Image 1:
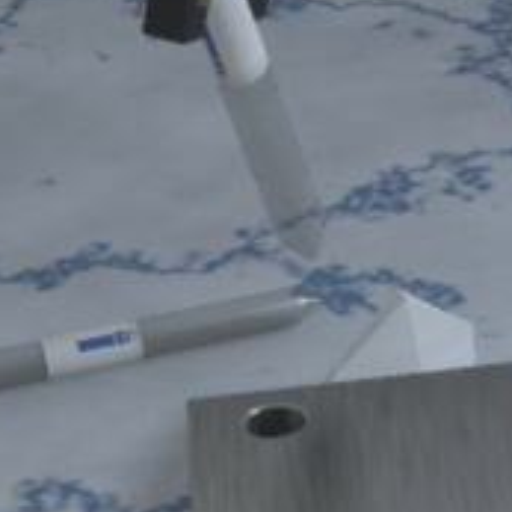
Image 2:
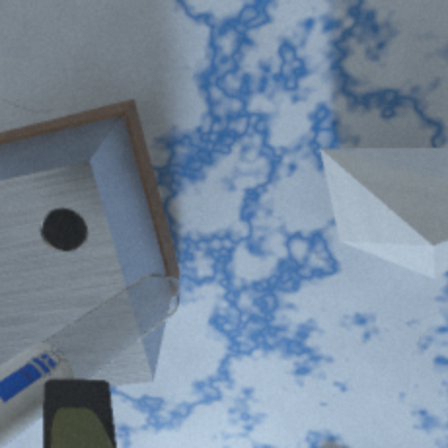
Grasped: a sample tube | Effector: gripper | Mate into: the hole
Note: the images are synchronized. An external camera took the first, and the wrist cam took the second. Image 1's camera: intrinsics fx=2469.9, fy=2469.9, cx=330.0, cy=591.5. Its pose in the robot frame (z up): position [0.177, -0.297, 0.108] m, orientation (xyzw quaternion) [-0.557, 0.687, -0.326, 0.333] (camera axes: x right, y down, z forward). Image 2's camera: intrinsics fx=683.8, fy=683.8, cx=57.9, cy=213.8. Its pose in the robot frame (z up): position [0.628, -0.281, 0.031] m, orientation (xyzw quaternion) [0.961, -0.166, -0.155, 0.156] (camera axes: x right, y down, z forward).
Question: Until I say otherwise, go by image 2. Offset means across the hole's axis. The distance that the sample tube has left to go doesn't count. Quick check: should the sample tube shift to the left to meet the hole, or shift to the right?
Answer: It should shift to the left.
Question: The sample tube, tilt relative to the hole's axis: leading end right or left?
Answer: right
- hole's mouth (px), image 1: (275, 420)
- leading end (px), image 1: (312, 256)
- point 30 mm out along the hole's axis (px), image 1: (257, 274)
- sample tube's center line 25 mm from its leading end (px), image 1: (276, 162)
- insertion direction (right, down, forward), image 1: [0.09, 0.82, 0.57]
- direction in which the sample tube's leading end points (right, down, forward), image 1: [0.25, 0.58, 0.78]
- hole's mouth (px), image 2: (63, 231)
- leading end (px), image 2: (175, 283)
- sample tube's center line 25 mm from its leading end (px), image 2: (119, 322)
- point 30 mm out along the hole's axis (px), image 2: (29, 284)
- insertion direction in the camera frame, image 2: [0.25, -0.35, 0.90]
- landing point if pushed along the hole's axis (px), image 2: (182, 250)
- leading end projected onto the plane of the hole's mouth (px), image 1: (322, 341)
